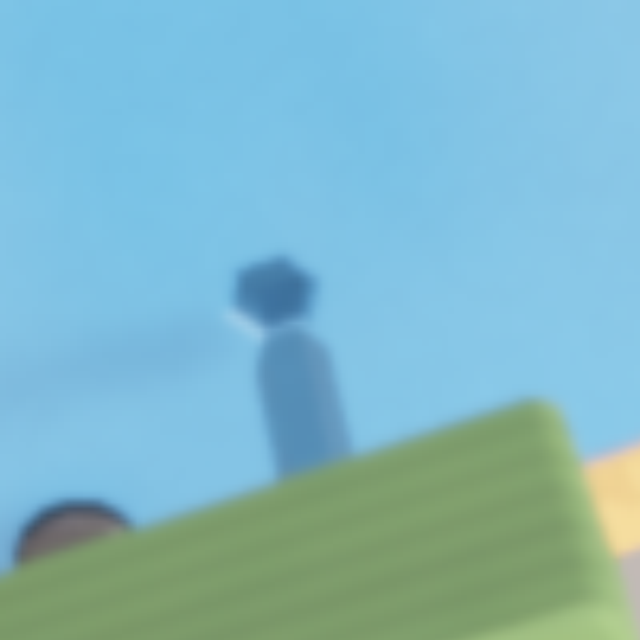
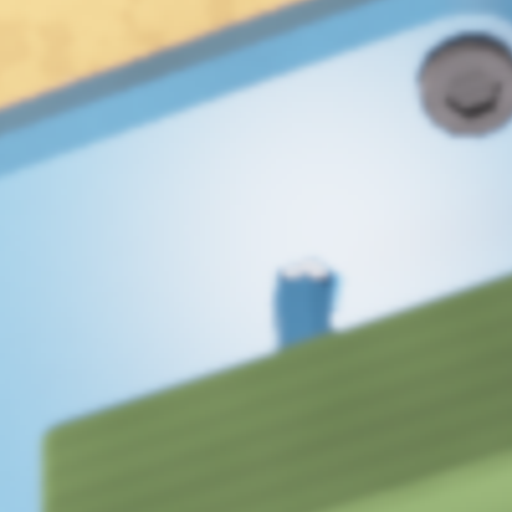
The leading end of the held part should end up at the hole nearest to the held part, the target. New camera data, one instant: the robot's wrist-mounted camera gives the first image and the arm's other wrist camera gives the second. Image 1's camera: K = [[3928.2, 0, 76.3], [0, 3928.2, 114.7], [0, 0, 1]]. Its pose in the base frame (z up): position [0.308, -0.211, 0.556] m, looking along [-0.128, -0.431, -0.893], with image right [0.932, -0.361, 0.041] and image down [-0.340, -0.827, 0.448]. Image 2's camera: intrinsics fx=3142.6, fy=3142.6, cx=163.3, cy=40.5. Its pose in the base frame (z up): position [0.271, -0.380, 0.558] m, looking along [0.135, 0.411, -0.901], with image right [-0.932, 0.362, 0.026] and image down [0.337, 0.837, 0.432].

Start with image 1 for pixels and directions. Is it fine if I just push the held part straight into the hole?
Not yet. Tilt the held part's back end 2.2° towards the camera, pivoting on its leading end. Roll it 2.6° counterclockwise, as seen from its back end. Move the held part 1.4 mm towards the camera. Then guide it straight in.
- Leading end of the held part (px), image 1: [291, 356]
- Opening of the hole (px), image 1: [272, 297]
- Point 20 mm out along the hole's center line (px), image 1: [315, 547]
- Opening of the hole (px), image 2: [307, 290]
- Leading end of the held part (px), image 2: [300, 296]
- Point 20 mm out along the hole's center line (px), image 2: [334, 492]
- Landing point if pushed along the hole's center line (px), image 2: [297, 270]
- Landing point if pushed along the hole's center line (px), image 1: [285, 323]

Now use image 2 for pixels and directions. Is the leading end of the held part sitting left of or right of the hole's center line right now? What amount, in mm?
Left, 0.4 mm

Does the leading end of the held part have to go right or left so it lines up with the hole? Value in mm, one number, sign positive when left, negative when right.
-0.4

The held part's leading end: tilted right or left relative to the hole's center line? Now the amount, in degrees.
Right, 1.4°
